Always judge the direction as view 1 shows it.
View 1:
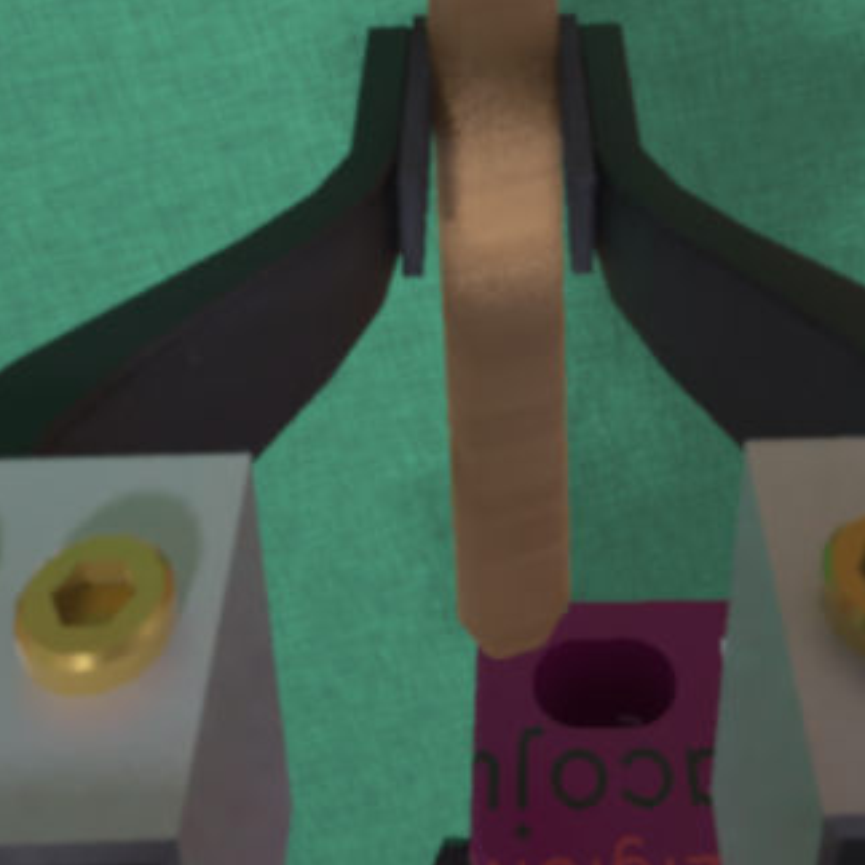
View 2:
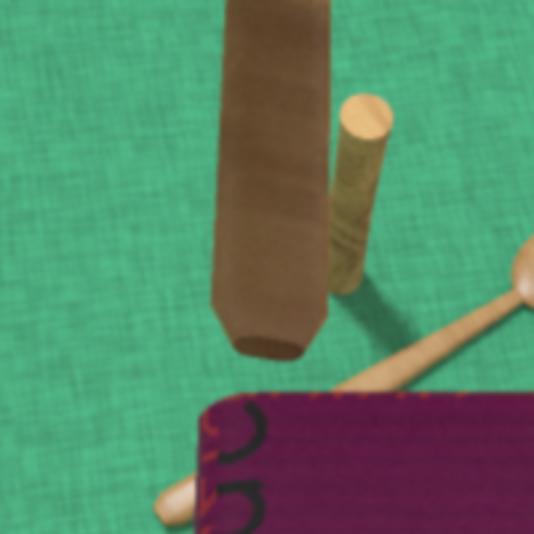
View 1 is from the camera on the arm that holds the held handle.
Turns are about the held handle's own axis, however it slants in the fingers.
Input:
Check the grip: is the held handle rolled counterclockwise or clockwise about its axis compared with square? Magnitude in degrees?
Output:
18° counterclockwise

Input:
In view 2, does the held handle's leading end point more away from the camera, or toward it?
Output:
Toward
